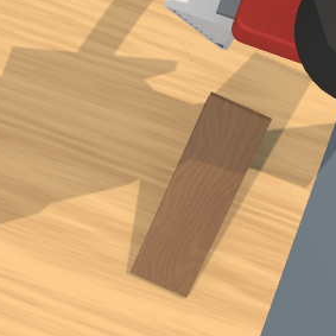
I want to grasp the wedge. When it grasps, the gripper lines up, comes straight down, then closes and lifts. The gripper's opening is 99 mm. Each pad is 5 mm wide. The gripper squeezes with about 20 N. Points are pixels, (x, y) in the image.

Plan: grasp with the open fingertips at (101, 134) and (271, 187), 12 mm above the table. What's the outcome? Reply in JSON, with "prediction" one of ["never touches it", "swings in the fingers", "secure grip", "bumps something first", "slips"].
{"prediction": "secure grip"}
